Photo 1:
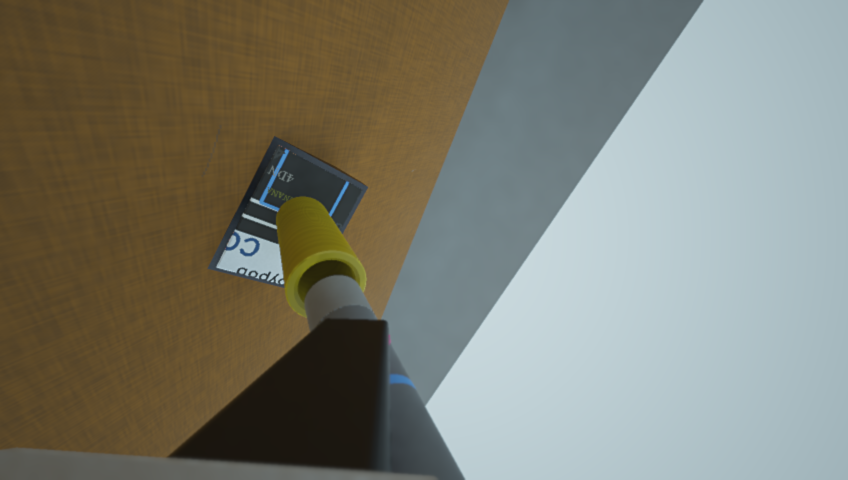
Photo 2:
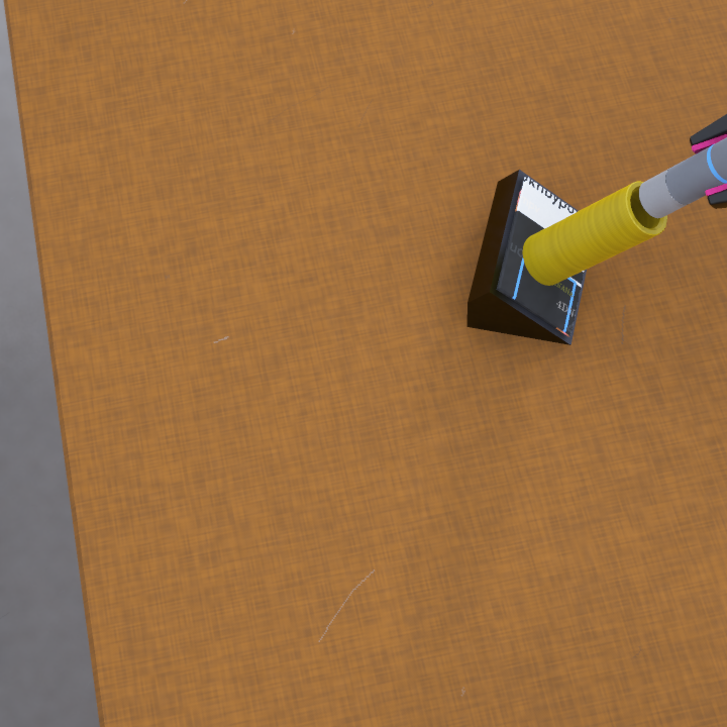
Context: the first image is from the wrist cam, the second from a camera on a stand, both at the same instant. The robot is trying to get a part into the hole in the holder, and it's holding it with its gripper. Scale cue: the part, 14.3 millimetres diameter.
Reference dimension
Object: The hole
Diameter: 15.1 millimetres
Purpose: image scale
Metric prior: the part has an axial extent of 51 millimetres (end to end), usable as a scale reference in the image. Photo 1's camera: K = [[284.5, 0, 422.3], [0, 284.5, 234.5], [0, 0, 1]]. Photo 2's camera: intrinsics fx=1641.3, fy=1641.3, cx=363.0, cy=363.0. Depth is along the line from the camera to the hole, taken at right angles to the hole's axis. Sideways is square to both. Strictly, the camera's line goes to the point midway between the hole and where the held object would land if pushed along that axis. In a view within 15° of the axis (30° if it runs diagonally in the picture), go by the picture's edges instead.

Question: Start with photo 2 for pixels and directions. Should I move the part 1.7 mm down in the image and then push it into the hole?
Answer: Yes. It's already straight, so go ahead.
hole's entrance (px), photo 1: (328, 287)
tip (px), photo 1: (333, 299)
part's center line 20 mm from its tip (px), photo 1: (354, 353)
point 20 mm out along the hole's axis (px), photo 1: (347, 335)
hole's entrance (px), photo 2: (647, 208)
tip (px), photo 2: (652, 200)
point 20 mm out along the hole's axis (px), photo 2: (688, 187)
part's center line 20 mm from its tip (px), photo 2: (693, 178)
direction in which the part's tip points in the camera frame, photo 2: [-0.58, 0.30, 0.76]
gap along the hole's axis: 3.6 mm
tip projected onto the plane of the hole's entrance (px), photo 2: (645, 203)
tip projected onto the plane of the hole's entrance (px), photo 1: (330, 291)
